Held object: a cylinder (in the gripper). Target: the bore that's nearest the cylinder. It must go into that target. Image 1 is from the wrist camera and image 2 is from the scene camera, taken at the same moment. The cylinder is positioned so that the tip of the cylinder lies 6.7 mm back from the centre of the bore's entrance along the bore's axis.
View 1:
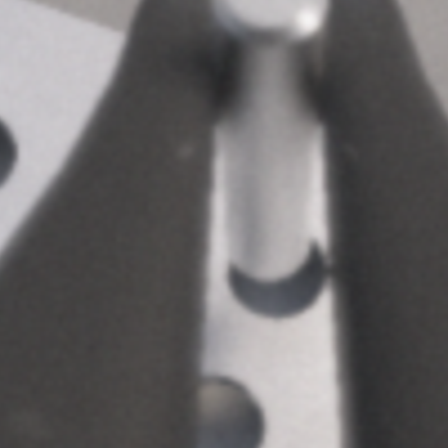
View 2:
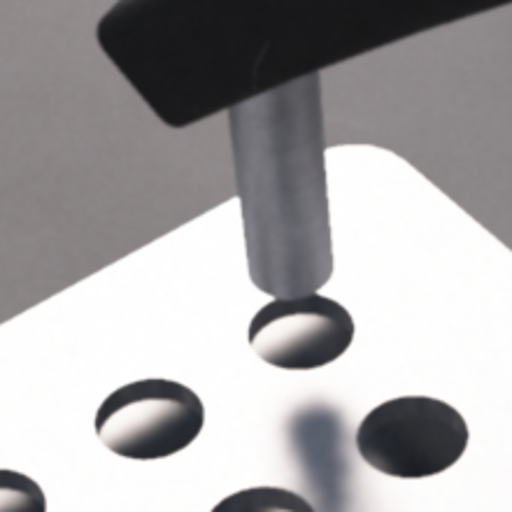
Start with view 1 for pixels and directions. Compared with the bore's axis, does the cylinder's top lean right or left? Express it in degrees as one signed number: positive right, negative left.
0.0
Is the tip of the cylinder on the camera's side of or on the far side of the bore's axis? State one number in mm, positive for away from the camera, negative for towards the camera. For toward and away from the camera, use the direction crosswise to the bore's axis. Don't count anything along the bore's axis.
-0.2
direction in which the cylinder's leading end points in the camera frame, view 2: [0.01, 0.68, 0.73]
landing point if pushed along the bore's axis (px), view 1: (267, 272)
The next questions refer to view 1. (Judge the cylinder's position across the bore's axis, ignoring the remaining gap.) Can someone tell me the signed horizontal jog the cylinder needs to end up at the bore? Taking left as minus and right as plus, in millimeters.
+0.8 mm
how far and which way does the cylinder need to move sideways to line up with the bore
0.8 mm right
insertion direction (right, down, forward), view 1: [0.00, 0.42, 0.91]
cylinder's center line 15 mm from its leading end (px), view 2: (276, 121)
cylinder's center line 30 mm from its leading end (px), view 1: (268, 71)
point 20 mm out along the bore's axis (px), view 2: (281, 131)
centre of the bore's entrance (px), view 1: (277, 270)
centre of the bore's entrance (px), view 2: (301, 331)
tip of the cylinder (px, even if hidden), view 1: (267, 243)
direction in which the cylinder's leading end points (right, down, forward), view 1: [0.00, 0.42, 0.91]
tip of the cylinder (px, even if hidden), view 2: (291, 275)
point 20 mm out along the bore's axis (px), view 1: (279, 173)
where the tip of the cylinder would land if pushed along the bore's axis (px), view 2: (298, 338)
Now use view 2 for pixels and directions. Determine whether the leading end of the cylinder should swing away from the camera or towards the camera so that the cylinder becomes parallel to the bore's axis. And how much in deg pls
0.0 degrees
